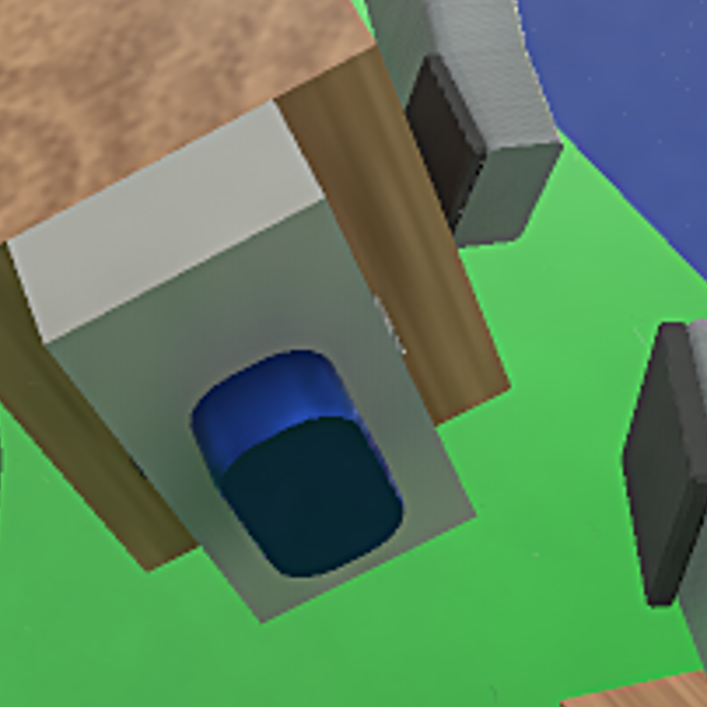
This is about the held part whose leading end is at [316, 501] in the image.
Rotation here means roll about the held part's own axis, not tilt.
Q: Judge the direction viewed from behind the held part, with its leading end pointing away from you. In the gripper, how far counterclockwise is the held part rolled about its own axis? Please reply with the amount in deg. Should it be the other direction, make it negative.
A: -30
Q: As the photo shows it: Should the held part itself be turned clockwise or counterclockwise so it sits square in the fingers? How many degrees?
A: 30° clockwise
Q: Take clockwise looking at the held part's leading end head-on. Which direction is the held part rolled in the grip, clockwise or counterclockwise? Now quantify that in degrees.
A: 30° counterclockwise
